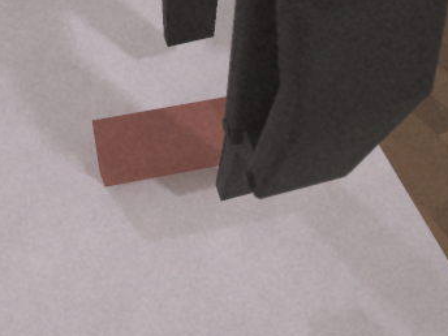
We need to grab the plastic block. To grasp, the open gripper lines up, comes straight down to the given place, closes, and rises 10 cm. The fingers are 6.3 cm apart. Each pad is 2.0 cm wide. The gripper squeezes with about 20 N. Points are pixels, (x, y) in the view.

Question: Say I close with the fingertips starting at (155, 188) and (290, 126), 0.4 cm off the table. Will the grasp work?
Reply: No
